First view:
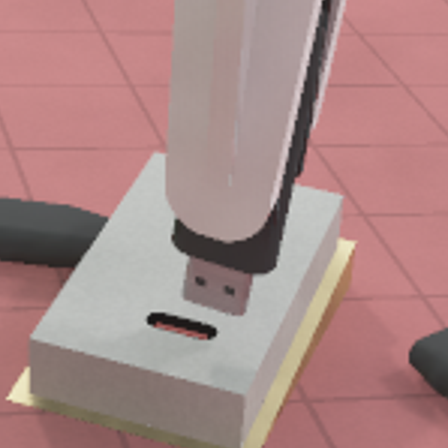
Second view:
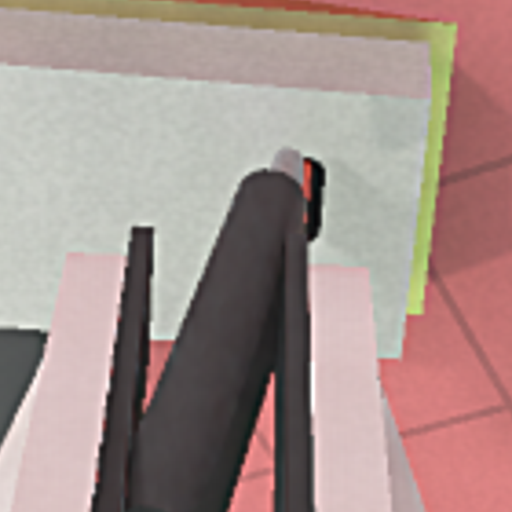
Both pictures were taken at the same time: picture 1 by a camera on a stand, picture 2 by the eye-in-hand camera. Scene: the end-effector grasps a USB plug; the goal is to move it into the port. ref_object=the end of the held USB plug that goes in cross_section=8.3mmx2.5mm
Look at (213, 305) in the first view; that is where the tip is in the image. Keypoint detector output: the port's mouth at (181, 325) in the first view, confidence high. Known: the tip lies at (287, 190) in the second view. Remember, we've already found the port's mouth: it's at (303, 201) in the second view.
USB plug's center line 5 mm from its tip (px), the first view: (220, 269)
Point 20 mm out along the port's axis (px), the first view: (190, 190)
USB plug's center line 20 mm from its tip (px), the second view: (233, 338)
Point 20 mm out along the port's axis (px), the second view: (289, 365)
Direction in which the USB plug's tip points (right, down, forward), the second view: [0.17, -0.40, 0.90]
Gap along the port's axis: 3 mm
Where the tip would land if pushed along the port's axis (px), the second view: (289, 166)
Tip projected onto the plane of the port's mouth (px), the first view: (211, 326)
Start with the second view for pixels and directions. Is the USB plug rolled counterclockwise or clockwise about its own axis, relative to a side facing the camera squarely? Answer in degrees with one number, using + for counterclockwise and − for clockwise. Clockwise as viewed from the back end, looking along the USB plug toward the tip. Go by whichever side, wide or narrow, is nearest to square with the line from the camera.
13
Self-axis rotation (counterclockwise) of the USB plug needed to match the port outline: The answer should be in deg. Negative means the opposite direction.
0
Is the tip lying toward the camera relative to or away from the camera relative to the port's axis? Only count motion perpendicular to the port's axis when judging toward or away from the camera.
Toward
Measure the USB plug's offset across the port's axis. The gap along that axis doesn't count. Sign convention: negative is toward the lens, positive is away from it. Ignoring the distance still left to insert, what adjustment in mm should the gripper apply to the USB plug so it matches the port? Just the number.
3
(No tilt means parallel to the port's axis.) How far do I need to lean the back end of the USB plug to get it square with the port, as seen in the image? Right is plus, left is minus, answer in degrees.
8°
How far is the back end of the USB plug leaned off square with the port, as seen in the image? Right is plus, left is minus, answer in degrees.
-8°
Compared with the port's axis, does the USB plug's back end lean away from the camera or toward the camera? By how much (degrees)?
4 degrees toward
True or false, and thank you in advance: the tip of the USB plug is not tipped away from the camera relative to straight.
False
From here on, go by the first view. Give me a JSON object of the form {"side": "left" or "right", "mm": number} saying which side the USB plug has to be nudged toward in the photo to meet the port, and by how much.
{"side": "left", "mm": 4}
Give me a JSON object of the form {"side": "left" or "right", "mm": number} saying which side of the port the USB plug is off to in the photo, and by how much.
{"side": "right", "mm": 4}
